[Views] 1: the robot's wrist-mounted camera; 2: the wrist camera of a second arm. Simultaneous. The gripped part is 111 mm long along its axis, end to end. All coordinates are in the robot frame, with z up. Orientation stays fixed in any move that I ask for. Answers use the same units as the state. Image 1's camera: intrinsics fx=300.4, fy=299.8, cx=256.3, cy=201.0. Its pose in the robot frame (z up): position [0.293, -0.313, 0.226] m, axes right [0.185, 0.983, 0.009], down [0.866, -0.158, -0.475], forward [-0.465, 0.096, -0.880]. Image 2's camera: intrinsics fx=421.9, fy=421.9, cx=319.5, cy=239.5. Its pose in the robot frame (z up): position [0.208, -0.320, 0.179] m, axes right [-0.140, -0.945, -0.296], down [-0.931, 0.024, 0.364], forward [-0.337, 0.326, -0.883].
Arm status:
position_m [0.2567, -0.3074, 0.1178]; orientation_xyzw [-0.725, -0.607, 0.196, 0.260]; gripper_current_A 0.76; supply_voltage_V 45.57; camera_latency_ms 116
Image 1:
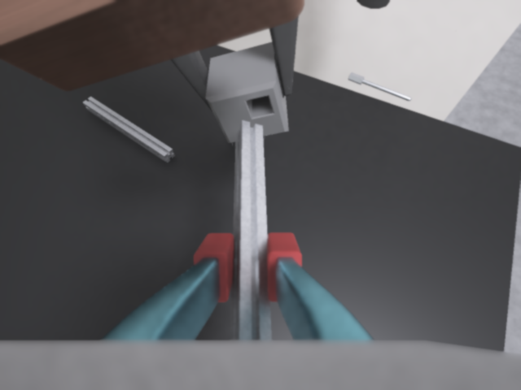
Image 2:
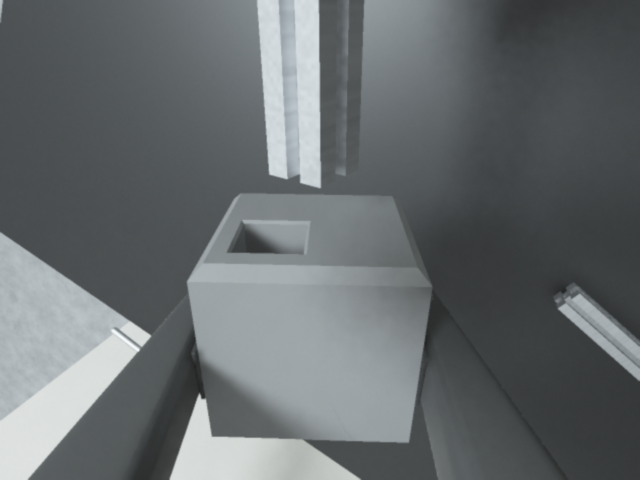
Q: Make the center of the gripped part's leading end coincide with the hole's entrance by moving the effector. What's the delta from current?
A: [-0.0086, 0.0069, 0.0052]
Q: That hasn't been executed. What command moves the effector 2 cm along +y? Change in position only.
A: [0.0000, 0.0200, 0.0000]
